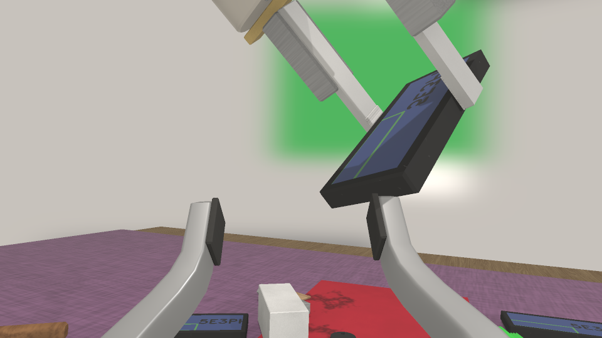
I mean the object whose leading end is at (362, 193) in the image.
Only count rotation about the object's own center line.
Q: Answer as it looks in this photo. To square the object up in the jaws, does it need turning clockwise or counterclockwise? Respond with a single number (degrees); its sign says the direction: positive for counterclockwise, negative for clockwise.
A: 5

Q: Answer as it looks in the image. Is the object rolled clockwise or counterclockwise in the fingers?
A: Clockwise
